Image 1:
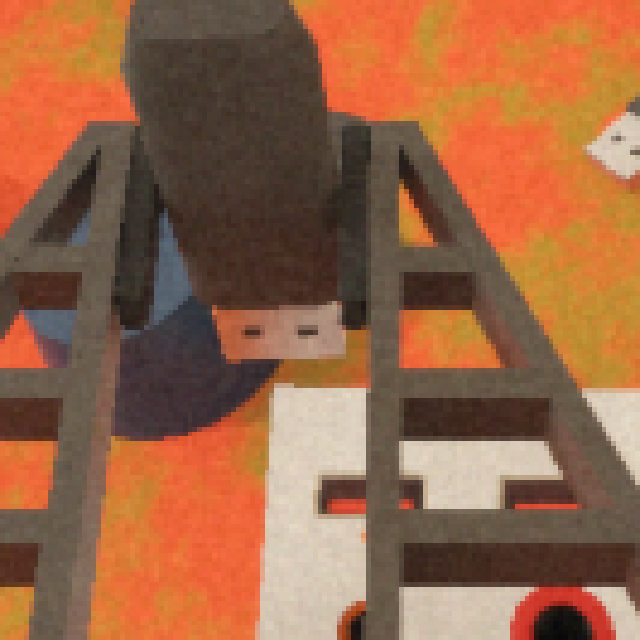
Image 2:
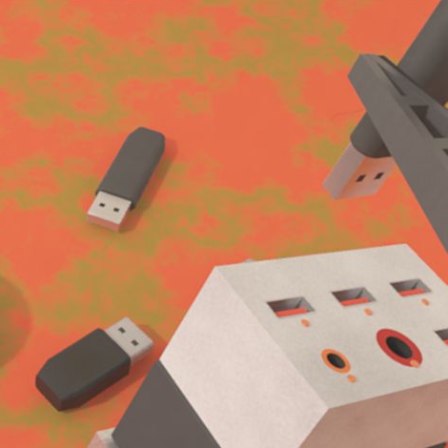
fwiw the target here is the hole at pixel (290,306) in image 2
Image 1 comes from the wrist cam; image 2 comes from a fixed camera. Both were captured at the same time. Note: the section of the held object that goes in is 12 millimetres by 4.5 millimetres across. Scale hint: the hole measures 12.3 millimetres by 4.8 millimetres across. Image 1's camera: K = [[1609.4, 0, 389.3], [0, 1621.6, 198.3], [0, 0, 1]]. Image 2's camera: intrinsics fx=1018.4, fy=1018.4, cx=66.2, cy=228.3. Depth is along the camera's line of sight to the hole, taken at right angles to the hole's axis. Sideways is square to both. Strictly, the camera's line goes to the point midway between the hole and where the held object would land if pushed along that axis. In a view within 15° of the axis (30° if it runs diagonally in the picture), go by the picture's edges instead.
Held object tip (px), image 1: (287, 339)
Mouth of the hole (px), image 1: (370, 496)
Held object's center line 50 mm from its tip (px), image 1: (209, 15)
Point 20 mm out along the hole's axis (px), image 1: (368, 411)
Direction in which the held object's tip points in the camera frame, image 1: [0.06, 0.55, 0.83]
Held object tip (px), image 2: (348, 190)
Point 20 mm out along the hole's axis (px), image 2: (335, 241)
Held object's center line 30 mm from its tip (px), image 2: (432, 70)
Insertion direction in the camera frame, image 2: [-0.35, 0.74, 0.57]
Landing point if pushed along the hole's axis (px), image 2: (267, 312)
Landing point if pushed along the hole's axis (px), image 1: (302, 499)

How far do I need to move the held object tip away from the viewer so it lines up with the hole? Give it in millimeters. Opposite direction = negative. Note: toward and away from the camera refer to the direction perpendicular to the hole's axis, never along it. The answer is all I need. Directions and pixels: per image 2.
7

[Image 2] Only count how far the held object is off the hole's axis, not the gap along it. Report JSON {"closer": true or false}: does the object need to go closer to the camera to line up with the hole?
{"closer": false}

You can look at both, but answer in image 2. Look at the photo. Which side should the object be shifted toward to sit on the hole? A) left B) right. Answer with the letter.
B

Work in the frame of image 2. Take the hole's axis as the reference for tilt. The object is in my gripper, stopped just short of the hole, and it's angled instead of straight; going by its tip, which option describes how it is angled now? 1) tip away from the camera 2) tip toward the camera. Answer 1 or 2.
1

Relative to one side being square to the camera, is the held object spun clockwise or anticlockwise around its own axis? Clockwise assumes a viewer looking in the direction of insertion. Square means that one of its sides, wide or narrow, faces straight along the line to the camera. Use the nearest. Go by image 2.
Clockwise
